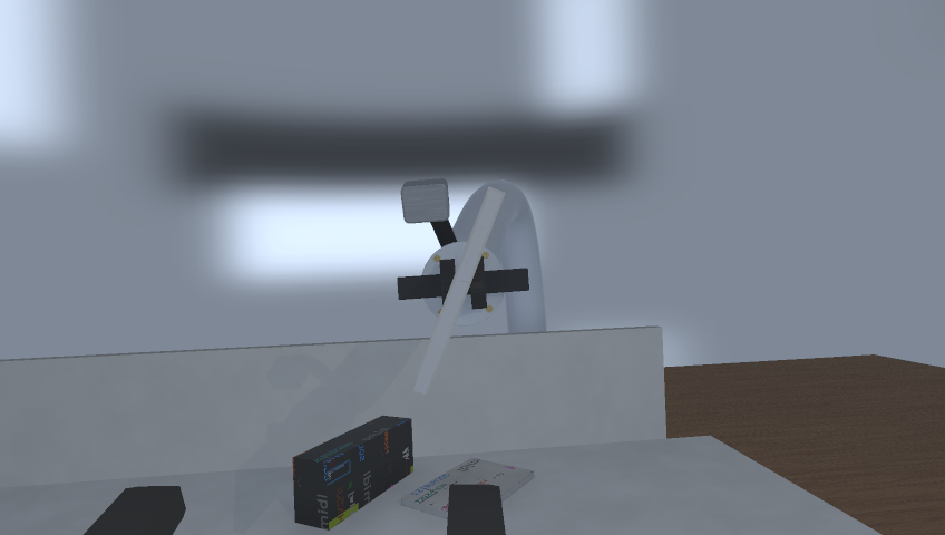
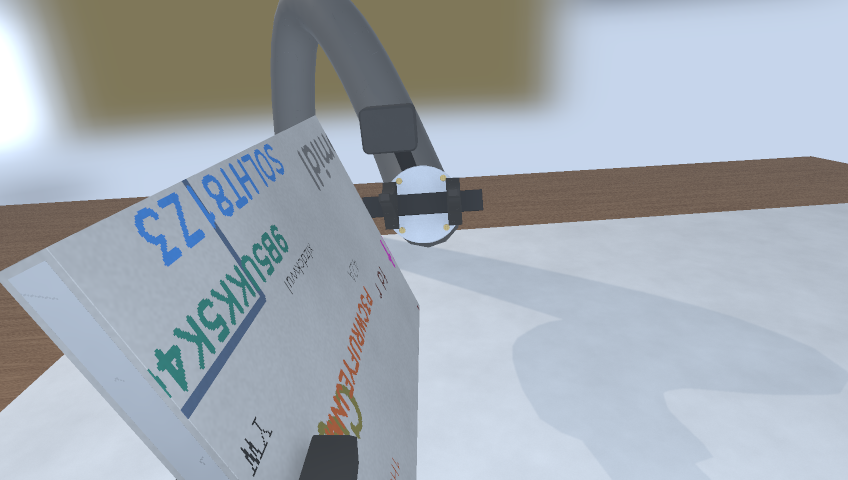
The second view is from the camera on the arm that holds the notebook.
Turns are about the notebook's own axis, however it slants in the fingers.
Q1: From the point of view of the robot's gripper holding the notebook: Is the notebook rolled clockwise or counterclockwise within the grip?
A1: counterclockwise
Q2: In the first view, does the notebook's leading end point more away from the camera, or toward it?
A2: toward
